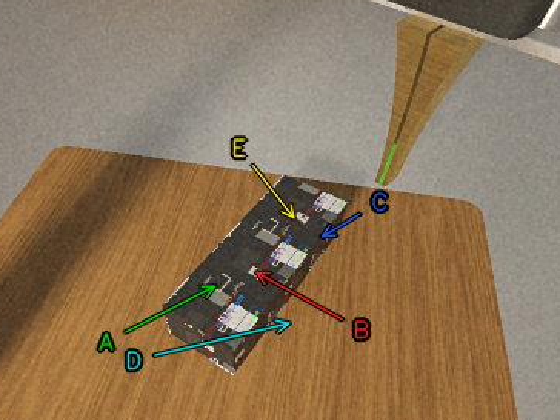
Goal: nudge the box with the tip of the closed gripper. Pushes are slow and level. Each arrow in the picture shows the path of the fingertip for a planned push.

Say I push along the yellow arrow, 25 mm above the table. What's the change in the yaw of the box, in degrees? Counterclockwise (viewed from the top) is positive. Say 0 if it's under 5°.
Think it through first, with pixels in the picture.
The push goes from (252, 165) to (293, 217).
In the picture, it goes mostly down.
The center of mass is at (261, 265). Projected to the push's height, it's at (261, 259).
The push's line passes right of the center of mass.
Pushing down, right of the center of mass, turns it clockwise.
Answer: -18
